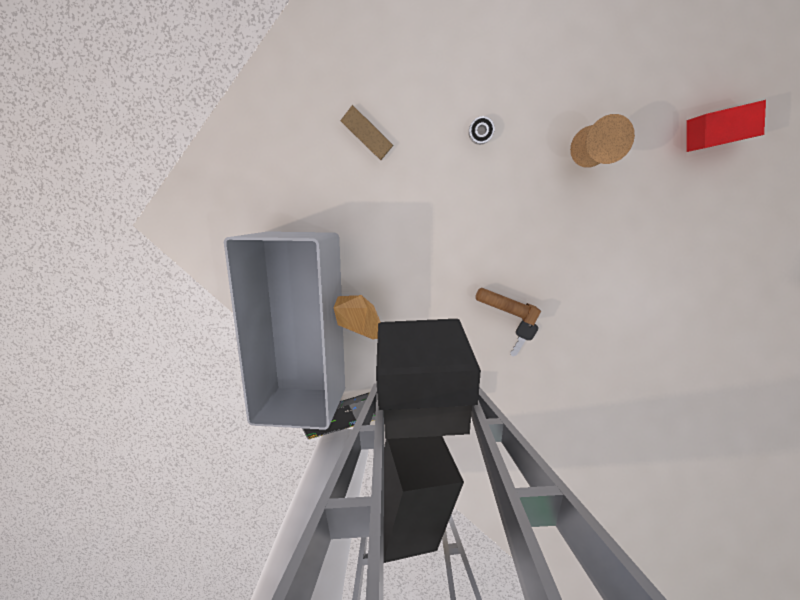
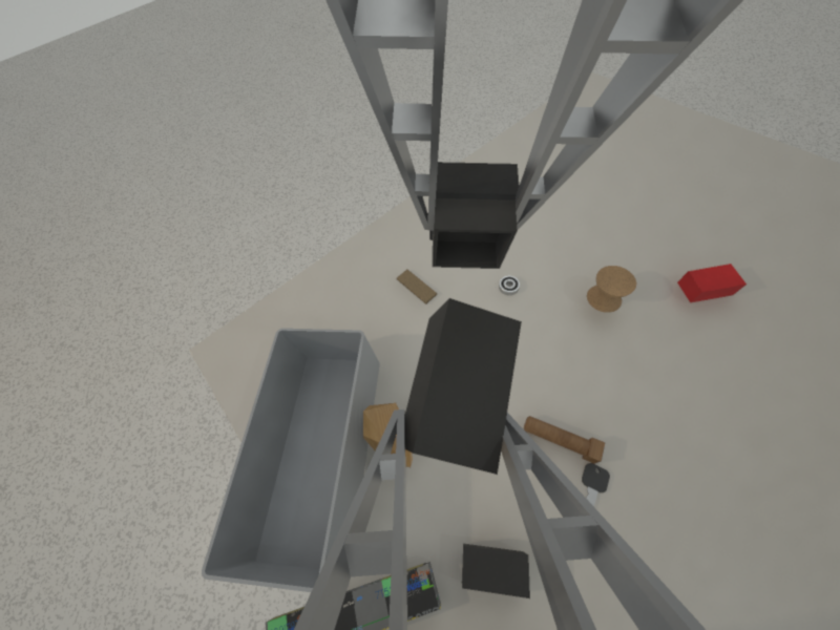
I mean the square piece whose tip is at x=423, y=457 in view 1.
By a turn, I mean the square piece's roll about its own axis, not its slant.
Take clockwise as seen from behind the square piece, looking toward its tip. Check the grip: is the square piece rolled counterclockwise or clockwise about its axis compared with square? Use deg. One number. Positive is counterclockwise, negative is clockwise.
-14
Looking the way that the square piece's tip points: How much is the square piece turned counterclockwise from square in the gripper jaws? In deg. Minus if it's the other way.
-14
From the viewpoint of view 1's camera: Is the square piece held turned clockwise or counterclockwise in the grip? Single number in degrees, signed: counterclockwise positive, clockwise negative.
14
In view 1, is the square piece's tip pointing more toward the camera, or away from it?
toward
